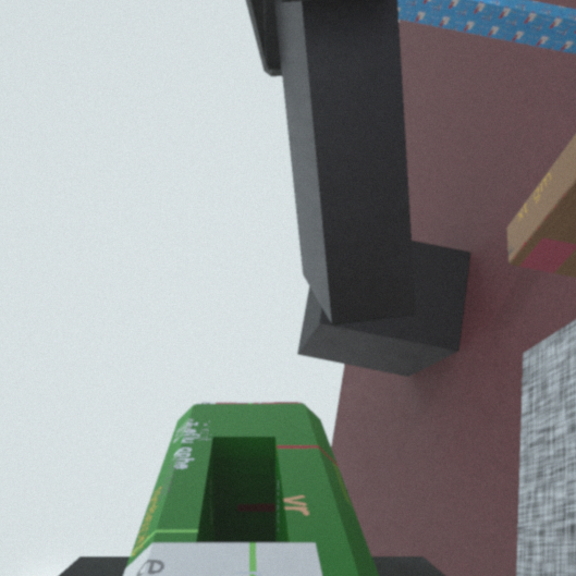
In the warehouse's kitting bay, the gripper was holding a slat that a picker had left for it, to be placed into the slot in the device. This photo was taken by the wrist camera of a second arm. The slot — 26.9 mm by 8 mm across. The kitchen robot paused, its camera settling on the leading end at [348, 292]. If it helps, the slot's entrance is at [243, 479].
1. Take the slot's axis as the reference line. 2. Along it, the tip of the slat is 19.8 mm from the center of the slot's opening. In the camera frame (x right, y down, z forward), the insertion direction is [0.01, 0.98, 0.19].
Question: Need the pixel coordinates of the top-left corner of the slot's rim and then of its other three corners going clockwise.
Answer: [212, 436], [275, 436], [289, 542], [195, 542]
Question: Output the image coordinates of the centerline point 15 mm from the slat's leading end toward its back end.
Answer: [334, 134]
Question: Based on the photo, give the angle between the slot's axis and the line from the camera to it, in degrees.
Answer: 67
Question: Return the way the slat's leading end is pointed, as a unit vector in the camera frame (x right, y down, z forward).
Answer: [0.13, 0.96, 0.25]
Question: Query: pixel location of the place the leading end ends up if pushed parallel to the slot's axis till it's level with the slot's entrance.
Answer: [344, 479]
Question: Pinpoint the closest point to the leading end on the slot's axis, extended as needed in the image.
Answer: [241, 292]
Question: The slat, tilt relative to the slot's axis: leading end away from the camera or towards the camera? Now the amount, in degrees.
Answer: 5 degrees away
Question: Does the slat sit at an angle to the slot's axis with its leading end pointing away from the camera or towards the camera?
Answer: Away
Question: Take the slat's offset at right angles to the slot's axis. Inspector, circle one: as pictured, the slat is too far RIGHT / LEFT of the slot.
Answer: Right
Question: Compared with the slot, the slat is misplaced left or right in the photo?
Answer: Right
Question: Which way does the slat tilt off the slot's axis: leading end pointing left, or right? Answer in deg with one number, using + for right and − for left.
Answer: 6
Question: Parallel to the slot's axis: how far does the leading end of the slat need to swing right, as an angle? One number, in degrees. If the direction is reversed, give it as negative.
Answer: -6
